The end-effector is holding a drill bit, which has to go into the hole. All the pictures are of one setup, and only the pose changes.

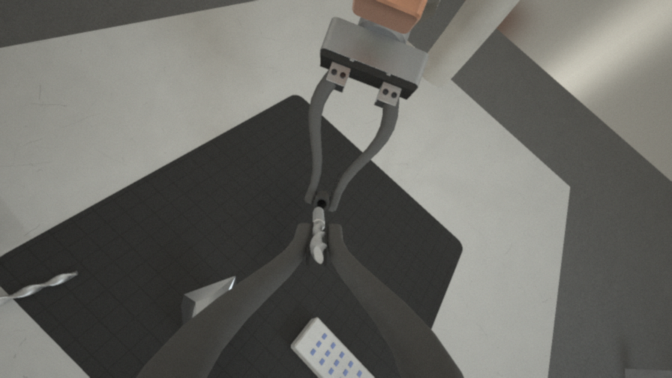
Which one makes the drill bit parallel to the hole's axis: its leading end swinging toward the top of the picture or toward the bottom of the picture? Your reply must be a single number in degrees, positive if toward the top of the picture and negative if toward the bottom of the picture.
-1
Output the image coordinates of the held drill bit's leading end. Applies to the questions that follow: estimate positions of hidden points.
x=318, y=211
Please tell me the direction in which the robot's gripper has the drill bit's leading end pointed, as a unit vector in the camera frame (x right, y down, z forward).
[-0.04, -0.13, 0.99]

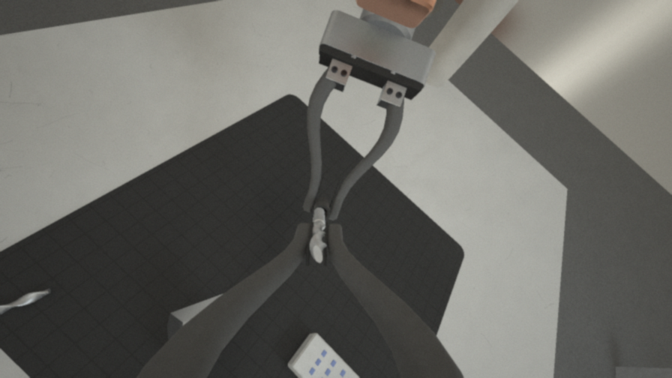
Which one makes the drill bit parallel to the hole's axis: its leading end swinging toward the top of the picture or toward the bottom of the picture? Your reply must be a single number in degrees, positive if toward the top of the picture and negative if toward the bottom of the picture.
0
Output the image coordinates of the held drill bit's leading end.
x=319, y=212
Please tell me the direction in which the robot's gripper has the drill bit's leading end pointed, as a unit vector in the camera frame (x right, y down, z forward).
[-0.03, -0.12, 0.99]

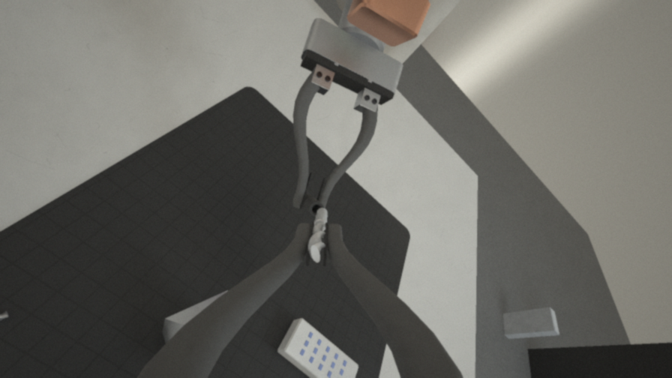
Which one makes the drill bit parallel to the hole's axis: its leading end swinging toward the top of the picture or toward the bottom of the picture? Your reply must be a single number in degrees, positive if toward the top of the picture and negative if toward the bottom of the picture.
+3
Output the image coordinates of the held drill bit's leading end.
x=322, y=212
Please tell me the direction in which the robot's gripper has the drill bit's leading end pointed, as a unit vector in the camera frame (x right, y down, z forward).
[0.00, -0.12, 0.99]
